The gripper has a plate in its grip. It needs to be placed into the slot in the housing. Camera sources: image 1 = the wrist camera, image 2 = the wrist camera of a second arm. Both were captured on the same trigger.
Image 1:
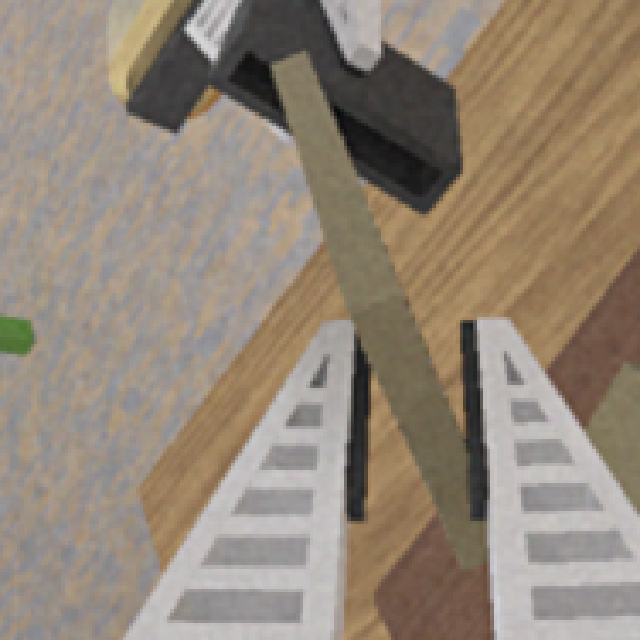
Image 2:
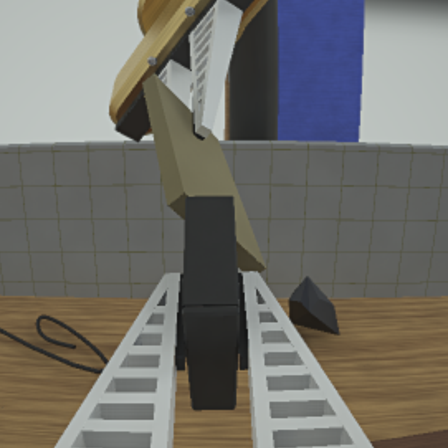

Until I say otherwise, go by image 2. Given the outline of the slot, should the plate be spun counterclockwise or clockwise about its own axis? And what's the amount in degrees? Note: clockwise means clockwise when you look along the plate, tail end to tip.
Counterclockwise, 36°
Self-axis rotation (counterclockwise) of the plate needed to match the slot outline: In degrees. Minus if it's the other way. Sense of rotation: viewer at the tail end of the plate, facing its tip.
36
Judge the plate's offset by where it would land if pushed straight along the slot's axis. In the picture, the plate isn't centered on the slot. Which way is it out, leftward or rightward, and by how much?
Rightward, 3 mm
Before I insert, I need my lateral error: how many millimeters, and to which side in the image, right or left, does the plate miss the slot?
3 mm, right
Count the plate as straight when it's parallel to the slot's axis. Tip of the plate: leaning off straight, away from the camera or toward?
Toward
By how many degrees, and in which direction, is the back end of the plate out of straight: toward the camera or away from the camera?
7°, away from the camera
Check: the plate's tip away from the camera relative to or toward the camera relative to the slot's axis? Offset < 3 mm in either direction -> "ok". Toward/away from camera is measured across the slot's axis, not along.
ok
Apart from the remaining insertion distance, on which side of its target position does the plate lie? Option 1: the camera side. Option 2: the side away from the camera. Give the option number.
2
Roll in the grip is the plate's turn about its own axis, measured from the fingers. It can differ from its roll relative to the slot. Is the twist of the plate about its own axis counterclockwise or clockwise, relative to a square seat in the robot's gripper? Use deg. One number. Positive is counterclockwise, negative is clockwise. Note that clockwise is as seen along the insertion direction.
18
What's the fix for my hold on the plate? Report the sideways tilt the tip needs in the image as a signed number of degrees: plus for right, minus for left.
-10°
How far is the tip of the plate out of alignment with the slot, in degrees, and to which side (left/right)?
10 degrees, right
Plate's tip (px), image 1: [331, 161]
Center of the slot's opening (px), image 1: [337, 126]
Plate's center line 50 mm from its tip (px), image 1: [382, 297]
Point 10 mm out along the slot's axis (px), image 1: [334, 151]
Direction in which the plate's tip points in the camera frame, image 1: [-0.18, -0.46, 0.87]
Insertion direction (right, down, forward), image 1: [0.02, -0.53, 0.85]
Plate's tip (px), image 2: [220, 239]
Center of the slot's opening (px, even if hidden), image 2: [211, 257]
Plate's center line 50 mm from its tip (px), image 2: [194, 154]
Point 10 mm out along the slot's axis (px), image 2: [210, 232]
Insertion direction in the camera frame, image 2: [-0.01, 0.74, -0.67]
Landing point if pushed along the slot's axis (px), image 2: [220, 259]
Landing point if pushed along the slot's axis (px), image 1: [334, 141]
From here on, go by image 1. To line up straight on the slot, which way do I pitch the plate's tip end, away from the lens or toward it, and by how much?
Toward the lens, 6°
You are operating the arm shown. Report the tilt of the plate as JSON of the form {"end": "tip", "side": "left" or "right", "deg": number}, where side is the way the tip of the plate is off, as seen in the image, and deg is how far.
{"end": "tip", "side": "left", "deg": 11}
